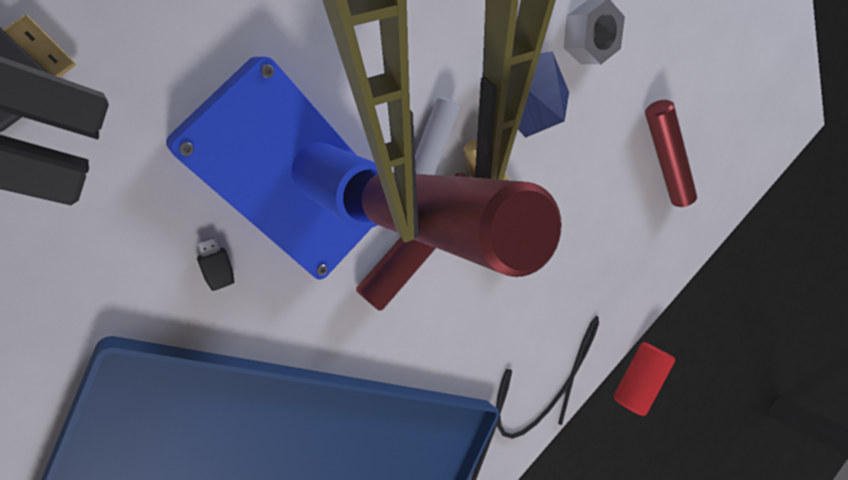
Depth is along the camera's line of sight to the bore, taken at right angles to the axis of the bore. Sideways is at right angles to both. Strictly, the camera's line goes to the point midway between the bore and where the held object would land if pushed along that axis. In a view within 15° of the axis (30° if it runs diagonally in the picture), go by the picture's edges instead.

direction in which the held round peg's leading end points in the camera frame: [-0.37, -0.14, 0.92]

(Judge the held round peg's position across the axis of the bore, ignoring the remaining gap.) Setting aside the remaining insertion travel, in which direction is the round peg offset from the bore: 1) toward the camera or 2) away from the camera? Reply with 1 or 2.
1

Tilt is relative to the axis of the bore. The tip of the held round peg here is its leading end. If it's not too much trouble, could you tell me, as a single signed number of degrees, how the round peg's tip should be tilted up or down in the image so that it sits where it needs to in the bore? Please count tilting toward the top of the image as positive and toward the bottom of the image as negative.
+4°

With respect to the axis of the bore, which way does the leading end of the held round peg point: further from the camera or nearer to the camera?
further

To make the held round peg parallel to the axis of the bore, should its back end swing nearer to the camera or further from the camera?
further
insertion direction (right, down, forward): [-0.51, -0.29, 0.81]
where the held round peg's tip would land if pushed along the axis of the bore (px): (365, 188)
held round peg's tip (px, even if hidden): (387, 199)
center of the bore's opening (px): (368, 196)
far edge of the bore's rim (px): (389, 206)
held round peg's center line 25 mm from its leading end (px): (412, 204)
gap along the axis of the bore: 18.1 mm
